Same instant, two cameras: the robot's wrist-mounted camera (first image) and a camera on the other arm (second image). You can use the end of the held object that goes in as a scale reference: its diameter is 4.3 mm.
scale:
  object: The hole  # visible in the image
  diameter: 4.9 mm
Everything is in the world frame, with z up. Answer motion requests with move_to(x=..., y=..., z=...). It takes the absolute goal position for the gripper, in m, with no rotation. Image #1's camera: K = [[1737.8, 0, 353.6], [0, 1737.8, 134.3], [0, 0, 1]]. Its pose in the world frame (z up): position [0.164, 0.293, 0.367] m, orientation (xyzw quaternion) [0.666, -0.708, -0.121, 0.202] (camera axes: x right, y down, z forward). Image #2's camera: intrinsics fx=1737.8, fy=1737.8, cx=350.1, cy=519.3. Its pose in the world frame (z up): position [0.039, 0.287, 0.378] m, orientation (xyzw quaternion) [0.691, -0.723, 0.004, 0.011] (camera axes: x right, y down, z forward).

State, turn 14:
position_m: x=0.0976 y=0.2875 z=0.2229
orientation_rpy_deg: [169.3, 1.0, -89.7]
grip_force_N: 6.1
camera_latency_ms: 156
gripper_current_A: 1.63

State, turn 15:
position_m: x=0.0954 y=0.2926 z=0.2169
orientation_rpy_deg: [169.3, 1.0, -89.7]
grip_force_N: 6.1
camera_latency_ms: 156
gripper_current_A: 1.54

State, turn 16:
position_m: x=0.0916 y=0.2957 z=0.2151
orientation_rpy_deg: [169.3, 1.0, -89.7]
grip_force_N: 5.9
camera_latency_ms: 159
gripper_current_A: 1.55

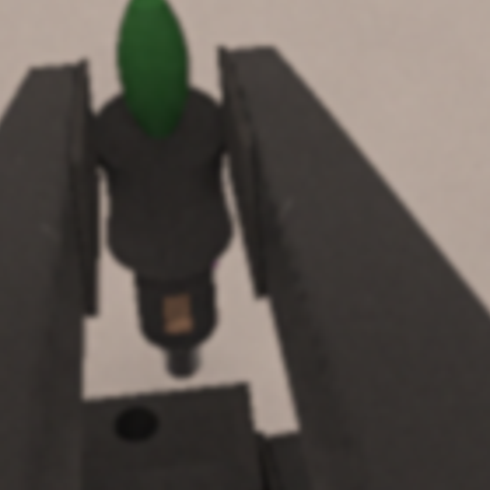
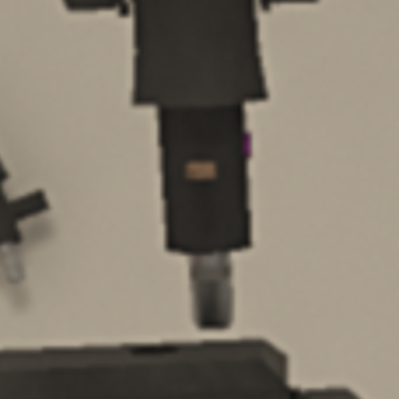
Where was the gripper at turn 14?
x=0.0976 y=0.2875 z=0.2229
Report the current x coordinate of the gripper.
0.0916 m
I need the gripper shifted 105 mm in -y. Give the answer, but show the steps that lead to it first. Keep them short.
Now at x=0.0916 y=0.2957 z=0.2151
Move by x=0.0000 y=-0.1050 z=0.0000
x: 0.0916 + 0.0000 = 0.0916
y: 0.2957 - 0.1050 = 0.1907
z: 0.2151 + 0.0000 = 0.2151
Final answer: move_to(x=0.0916, y=0.1907, z=0.2151)
